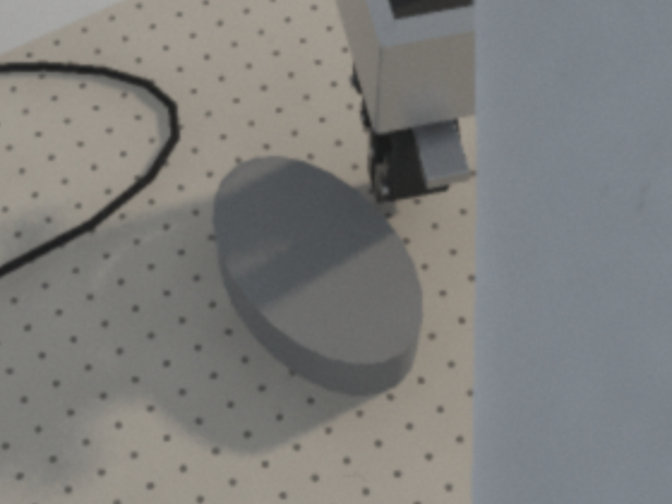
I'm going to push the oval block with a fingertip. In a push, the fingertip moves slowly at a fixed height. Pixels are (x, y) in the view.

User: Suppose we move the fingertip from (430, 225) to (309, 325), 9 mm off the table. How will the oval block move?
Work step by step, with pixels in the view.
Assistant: In the view, it goes mostly left.
The center of mass is at (315, 273). Projected to the push's height, it's at (315, 279).
The push's line passes below the center of mass.
Pushing left, below the center of mass, turns it clockwise.
Answer: It slides, and turns clockwise by about 45° (seen from above).
